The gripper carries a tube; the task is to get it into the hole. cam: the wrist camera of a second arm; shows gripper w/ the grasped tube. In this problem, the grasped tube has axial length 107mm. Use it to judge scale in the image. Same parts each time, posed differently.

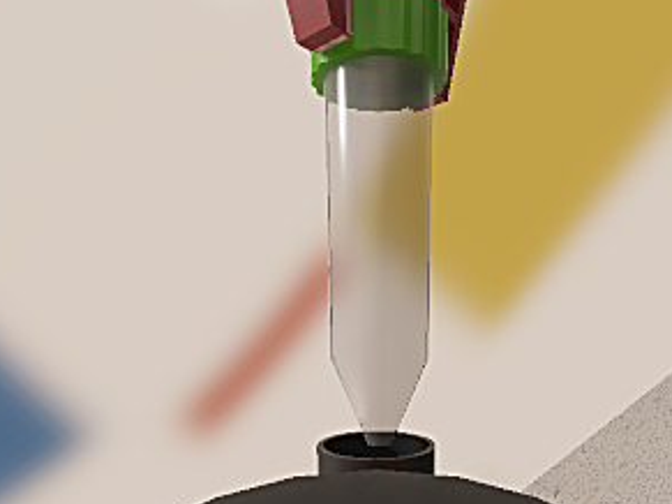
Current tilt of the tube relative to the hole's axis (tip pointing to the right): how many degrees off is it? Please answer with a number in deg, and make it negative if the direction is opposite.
0
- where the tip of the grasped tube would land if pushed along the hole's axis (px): (379, 444)
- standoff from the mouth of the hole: 0.0003 m

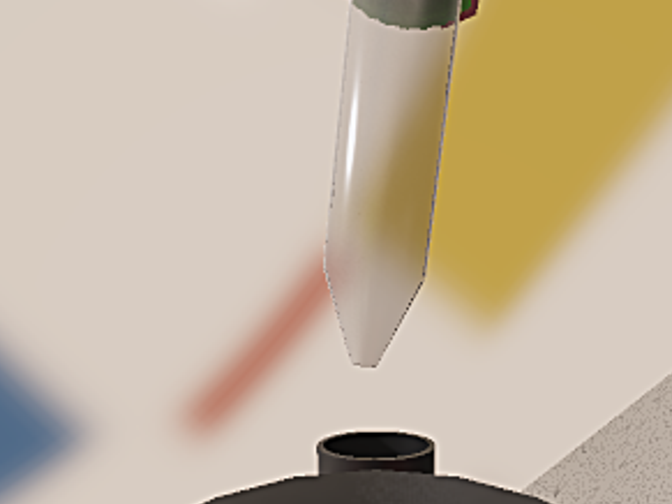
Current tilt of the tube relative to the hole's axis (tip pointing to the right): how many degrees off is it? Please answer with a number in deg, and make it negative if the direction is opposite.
-7
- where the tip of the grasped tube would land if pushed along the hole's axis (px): (364, 447)
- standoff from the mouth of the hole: 0.0233 m

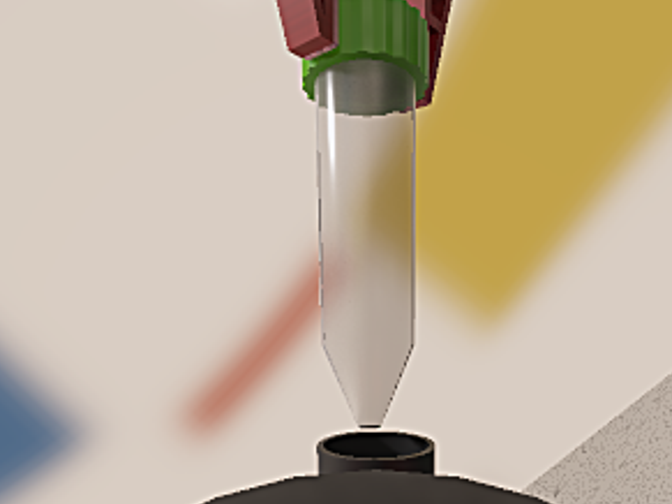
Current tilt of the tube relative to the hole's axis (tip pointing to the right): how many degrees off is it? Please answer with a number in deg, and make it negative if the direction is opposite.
0
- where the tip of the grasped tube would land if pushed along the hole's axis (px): (369, 439)
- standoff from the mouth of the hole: 0.0039 m

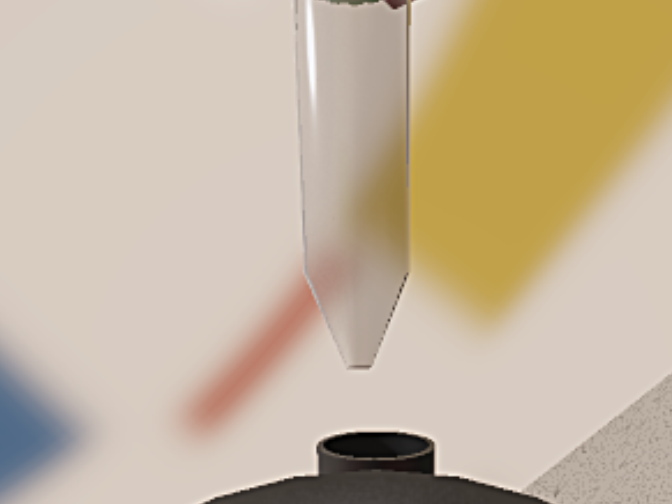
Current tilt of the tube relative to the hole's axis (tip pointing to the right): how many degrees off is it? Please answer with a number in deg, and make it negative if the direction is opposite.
0
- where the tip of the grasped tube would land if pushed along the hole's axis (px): (359, 448)
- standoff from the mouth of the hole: 0.0229 m

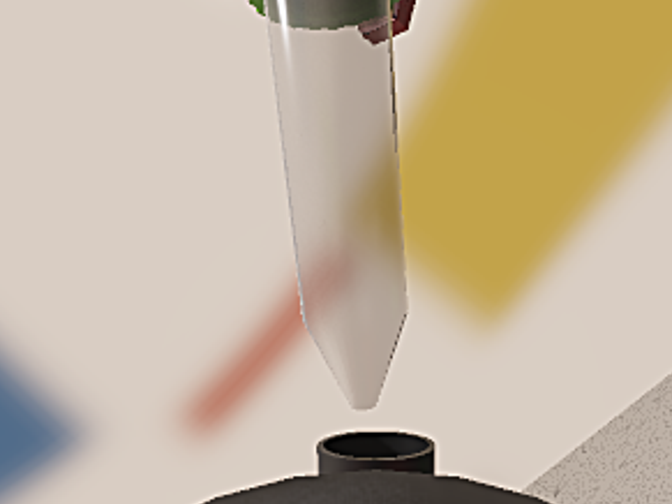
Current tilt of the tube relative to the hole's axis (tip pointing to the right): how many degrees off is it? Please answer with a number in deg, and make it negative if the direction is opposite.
4
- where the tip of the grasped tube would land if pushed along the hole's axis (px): (363, 448)
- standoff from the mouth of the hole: 0.0121 m

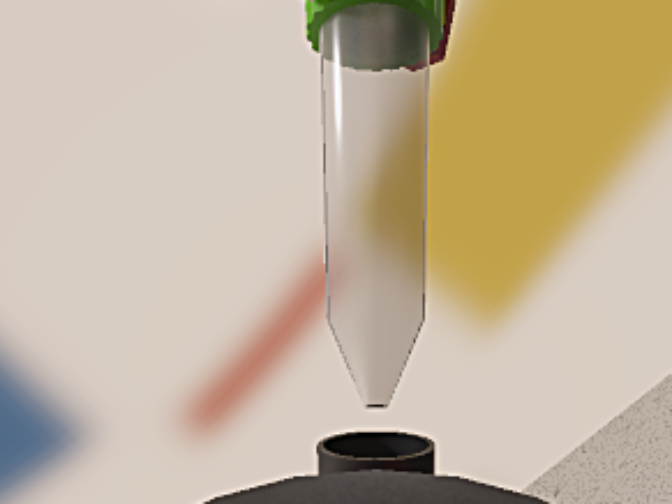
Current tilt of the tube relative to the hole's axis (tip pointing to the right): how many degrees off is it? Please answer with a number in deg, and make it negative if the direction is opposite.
0
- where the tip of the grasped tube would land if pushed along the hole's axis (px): (376, 443)
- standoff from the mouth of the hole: 0.0111 m

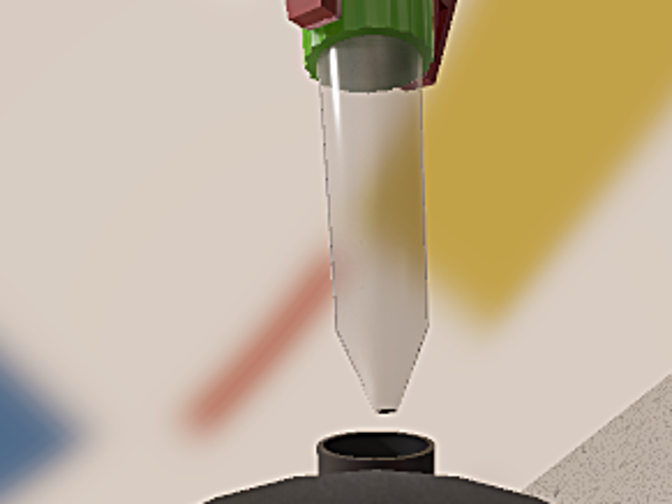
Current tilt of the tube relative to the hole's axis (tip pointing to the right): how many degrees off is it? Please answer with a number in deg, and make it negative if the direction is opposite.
3
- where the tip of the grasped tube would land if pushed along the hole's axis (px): (386, 437)
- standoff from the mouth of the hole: 0.0083 m

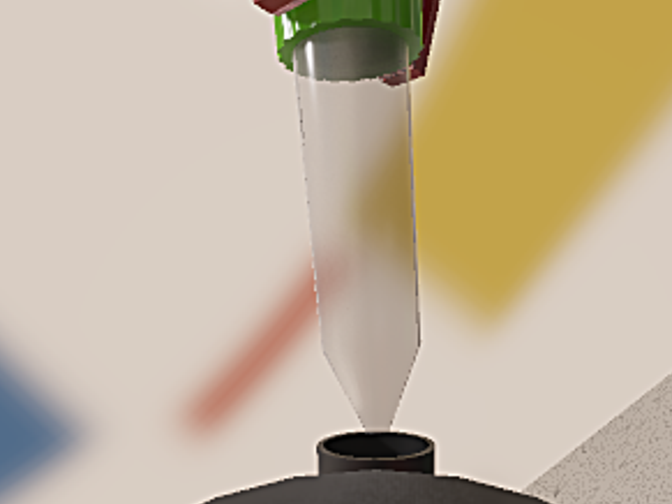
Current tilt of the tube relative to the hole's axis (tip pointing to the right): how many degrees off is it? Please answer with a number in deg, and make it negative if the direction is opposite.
4
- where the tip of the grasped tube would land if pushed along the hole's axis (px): (377, 443)
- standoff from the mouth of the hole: 0.0039 m
